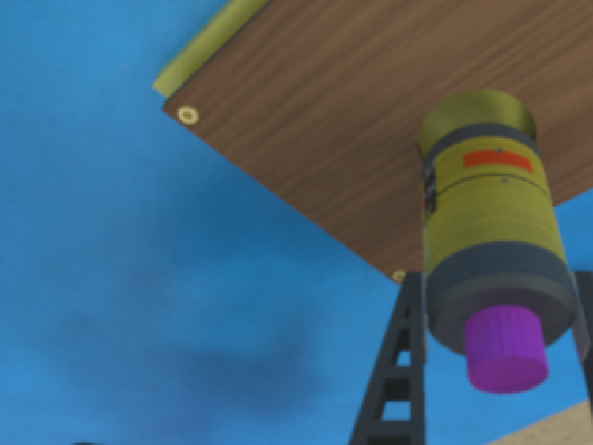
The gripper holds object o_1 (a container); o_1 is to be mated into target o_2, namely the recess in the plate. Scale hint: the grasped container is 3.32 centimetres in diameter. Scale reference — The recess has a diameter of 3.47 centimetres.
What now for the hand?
It's lined up and straight, so push it straight in.
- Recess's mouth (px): (476, 141)
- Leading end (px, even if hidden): (479, 167)
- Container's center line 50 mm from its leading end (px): (499, 313)
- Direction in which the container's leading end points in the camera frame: [0.00, -0.77, 0.64]
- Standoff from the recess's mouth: 1.1 cm
